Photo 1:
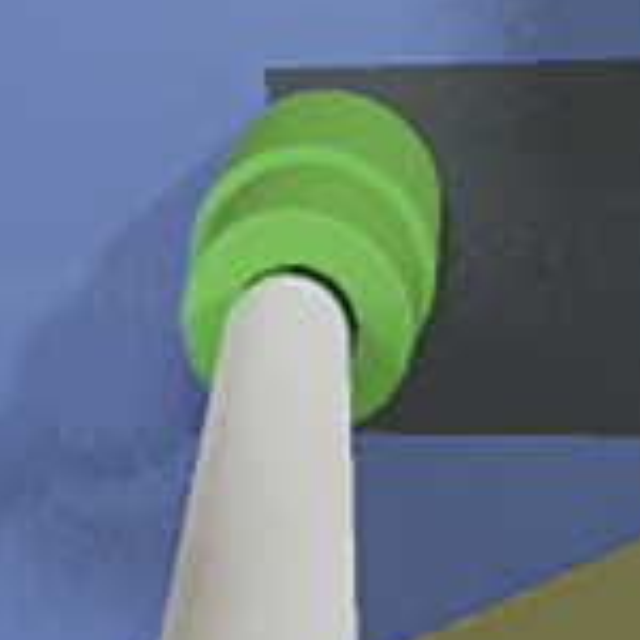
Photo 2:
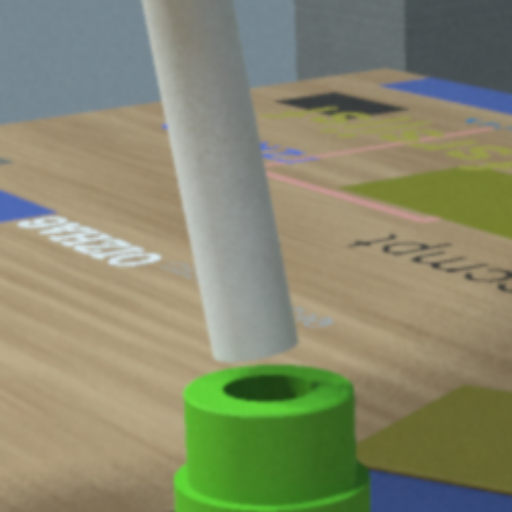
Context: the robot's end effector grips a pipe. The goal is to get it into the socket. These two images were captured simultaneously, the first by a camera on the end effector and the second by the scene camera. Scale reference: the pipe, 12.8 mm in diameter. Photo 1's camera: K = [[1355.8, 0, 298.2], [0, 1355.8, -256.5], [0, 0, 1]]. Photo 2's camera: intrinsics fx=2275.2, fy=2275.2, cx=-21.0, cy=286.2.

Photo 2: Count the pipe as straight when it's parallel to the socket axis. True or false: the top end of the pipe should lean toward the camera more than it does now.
True
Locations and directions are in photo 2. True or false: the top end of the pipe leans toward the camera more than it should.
False
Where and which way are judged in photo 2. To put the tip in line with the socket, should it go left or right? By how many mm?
1.6 mm right
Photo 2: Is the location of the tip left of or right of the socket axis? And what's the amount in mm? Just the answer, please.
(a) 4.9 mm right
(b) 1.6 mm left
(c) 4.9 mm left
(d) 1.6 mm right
b
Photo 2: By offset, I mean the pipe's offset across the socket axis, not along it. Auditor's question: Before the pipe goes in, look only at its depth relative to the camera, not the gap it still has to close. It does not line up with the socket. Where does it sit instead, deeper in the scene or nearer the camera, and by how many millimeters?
Nearer the camera, 0.9 mm
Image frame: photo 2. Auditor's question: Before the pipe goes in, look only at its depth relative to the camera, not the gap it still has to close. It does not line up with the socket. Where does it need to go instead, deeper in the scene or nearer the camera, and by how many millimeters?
Deeper in the scene, 0.9 mm
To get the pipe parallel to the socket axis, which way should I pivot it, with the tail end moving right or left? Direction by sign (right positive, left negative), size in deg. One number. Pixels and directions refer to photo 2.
9
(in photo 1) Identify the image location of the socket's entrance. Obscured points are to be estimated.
[295, 324]
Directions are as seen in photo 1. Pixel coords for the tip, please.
[285, 338]
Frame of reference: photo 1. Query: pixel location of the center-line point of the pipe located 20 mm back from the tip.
[278, 426]
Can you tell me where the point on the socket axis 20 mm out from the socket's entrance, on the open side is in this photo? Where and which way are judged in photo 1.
[266, 430]
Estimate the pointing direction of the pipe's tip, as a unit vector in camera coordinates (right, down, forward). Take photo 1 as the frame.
[0.03, 0.04, 1.00]
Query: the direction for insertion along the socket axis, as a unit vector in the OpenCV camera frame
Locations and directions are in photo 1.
[0.13, -0.07, 0.99]
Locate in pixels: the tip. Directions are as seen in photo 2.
[256, 349]
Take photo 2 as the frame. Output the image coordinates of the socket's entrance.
[268, 388]
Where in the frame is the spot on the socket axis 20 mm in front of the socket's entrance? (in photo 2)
[264, 258]
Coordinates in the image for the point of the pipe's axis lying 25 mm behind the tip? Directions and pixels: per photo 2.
[224, 185]
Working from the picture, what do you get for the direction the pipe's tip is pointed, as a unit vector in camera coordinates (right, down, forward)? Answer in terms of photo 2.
[0.21, 0.96, 0.19]
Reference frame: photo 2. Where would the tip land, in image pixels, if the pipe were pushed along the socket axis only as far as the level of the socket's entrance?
[257, 390]
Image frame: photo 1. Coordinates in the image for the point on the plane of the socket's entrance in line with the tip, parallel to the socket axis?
[294, 308]
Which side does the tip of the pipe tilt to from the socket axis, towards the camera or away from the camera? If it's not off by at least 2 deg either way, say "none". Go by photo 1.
Away
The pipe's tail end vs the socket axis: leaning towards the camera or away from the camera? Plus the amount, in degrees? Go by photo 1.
8 deg towards
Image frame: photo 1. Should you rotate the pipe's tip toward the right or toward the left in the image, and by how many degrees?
Toward the right, 4°
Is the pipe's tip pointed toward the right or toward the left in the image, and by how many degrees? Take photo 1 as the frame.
Toward the left, 4°
